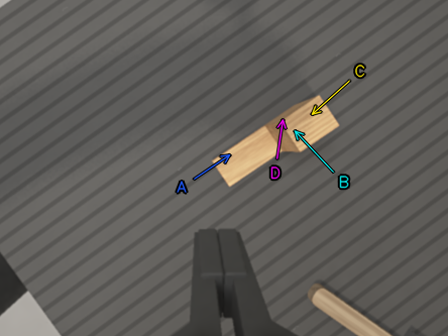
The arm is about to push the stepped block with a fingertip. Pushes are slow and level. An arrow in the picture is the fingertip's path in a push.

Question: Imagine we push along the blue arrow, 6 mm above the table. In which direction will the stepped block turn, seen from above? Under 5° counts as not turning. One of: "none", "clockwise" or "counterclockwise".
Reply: none
